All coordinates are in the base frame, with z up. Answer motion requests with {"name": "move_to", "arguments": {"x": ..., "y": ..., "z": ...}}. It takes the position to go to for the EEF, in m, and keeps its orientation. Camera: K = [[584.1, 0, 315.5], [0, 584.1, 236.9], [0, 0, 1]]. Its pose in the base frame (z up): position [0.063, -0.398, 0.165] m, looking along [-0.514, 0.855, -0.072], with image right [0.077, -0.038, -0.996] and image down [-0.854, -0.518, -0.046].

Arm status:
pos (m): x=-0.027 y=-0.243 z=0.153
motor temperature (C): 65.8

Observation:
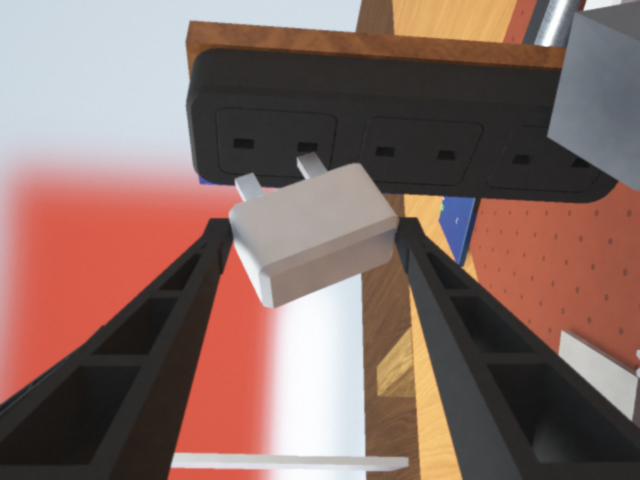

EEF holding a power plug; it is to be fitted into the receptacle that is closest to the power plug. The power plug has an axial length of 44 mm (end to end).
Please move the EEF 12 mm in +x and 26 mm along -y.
{"name": "move_to", "arguments": {"x": -0.015, "y": -0.269, "z": 0.153}}

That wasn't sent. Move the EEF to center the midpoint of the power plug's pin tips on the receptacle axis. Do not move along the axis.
{"name": "move_to", "arguments": {"x": -0.029, "y": -0.242, "z": 0.153}}
